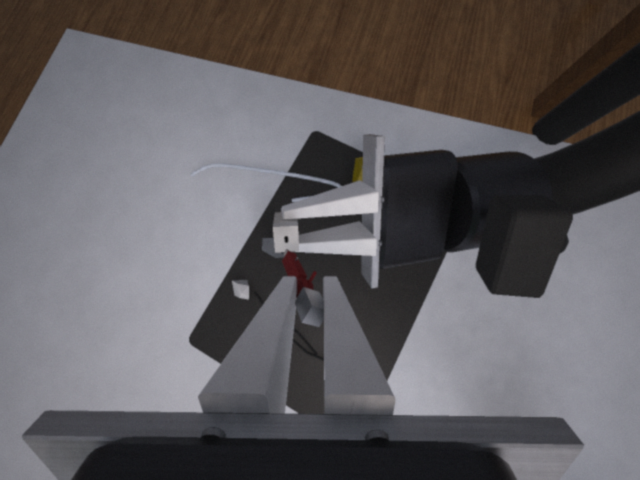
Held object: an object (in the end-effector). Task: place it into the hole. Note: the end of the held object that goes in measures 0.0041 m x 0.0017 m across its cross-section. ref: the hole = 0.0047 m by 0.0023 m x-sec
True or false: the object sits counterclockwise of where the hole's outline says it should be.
False.
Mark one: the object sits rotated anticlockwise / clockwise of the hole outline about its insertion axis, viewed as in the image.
clockwise
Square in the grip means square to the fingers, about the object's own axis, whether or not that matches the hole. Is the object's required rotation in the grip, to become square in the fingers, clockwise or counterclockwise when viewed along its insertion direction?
Counterclockwise
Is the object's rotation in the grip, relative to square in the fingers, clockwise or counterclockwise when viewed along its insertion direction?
Clockwise
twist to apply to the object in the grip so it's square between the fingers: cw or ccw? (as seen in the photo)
ccw
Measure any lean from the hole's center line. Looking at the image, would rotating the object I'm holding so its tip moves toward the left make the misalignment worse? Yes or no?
Yes
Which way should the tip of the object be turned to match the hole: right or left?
Right
